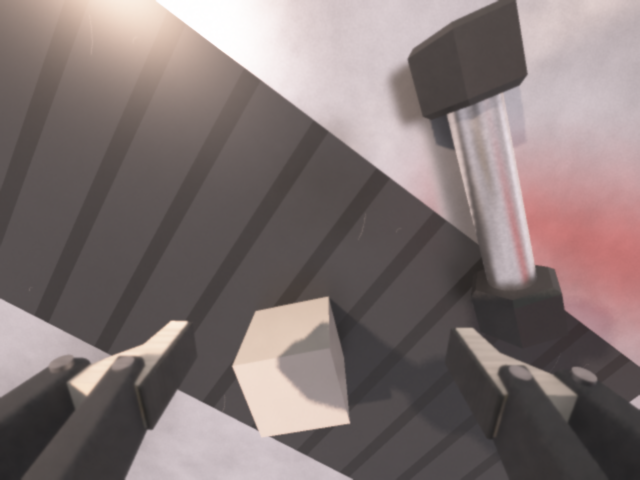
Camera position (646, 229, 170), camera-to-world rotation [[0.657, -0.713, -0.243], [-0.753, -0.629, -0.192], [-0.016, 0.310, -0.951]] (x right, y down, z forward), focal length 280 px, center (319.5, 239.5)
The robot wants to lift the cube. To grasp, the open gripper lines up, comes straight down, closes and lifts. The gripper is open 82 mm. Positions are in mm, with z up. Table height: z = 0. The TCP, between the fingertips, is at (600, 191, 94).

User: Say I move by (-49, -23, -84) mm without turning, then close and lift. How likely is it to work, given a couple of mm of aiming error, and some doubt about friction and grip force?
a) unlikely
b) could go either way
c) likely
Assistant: c

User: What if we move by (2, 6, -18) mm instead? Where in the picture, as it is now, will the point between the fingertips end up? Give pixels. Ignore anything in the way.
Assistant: (313, 299)

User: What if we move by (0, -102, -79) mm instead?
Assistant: (438, 350)

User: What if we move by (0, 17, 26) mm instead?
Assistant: (263, 376)

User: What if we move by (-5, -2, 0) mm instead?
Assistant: (315, 354)

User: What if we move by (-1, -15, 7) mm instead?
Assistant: (353, 385)

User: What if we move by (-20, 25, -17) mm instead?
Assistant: (238, 309)

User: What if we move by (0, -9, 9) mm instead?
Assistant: (342, 377)
